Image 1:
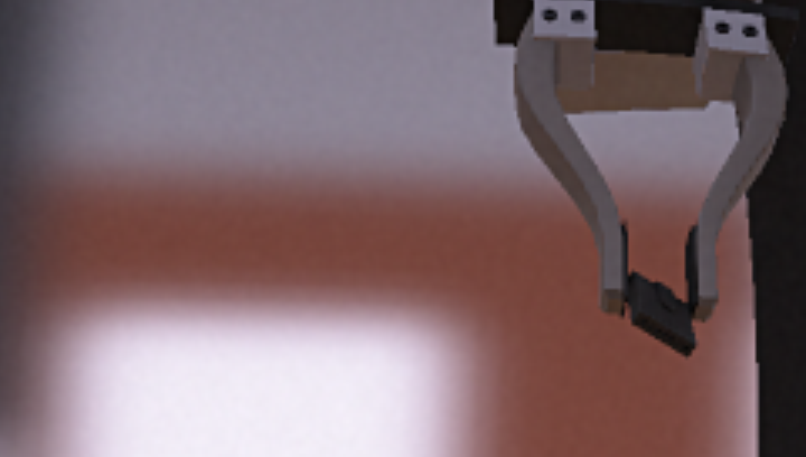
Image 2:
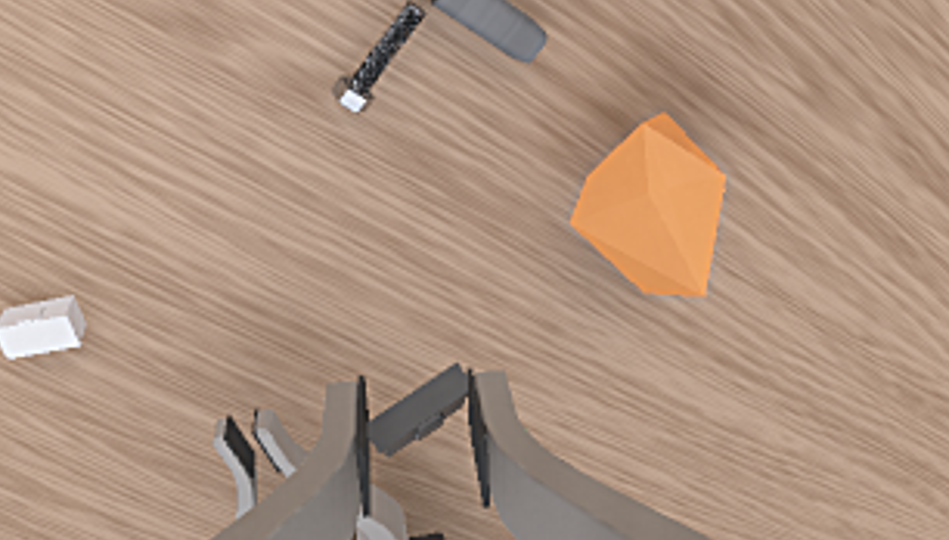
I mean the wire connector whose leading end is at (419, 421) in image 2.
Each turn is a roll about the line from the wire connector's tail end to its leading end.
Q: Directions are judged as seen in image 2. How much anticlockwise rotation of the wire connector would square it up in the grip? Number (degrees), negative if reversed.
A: -30
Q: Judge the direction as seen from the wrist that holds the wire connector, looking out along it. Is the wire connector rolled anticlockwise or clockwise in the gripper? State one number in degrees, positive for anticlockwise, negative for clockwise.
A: 30
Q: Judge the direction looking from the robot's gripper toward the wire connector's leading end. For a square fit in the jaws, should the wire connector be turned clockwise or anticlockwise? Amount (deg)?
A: clockwise, 30 degrees
